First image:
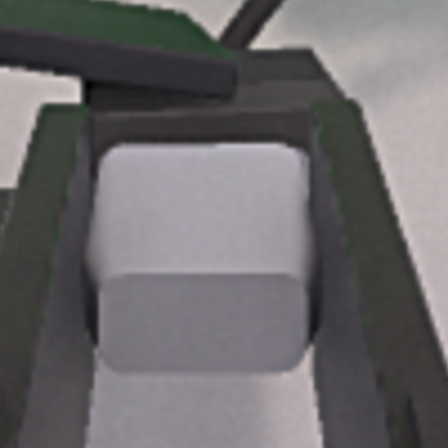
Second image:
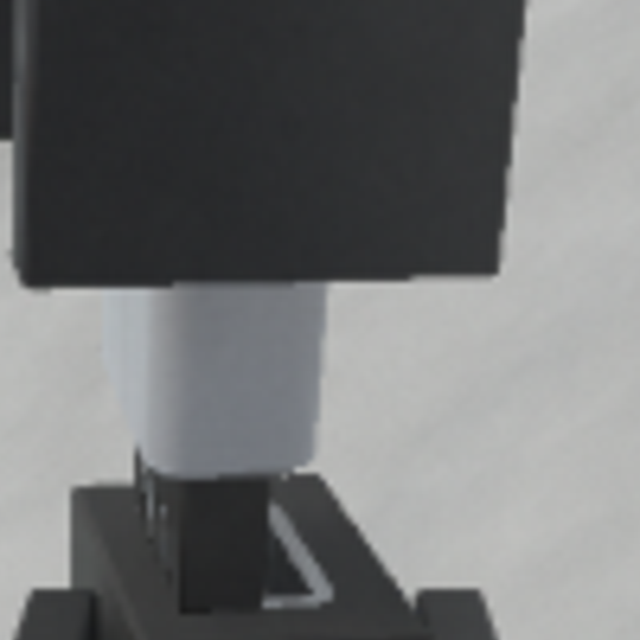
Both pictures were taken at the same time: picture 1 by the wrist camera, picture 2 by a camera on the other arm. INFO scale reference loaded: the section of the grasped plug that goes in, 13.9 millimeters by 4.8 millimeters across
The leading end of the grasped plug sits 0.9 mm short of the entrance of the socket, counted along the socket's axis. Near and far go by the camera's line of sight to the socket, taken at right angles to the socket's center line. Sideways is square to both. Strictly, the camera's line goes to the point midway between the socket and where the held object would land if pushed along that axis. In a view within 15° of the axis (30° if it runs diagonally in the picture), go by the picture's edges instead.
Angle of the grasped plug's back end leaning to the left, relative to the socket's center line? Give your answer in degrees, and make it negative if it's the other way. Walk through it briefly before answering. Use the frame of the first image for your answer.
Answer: Tip at (200, 162)
30 mm back along its center line: (201, 280)
If it were straight, that would be at (243, 276)
The difference has a component of 39.7 px to the left
At about 12.99 px/mm, that's 39.7 / 12.99 = 3.1 mm
Its back end leans asin(3.1 / 30) = 6° that way, so its tip points to the right
Answer: +6
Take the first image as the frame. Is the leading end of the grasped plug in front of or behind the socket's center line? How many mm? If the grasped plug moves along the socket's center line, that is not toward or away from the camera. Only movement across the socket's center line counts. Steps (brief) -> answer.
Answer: The first image: tip at (200, 162), socket at (223, 189)
The second image: tip at (196, 553), socket at (240, 551)
Let g be the gap along the axis, d the offset away from the first image's camera, and s the offset to the right in the first image
s ≈ -1.1 mm
In the first image it looks -3.1 mm out along the axis: 0.33 g + 0.95 d + 0.01 s = -3.1
In the second image it looks -0.2 mm out along the axis: 0.93 g + 0.2 d + 0.31 s = -0.2
Solving: g = 0.9 mm, d = -3.6 mm
Answer: In front, 3.6 mm
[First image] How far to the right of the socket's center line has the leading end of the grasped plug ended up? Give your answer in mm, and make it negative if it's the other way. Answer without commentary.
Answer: -1.1
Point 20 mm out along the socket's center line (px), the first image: (252, 263)
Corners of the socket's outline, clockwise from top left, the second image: (170, 508), (258, 504), (316, 597), (219, 602)
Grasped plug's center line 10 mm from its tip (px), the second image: (204, 388)
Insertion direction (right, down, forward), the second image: [-0.03, 0.95, 0.31]
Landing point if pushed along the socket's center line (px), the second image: (195, 568)
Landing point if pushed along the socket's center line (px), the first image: (199, 160)
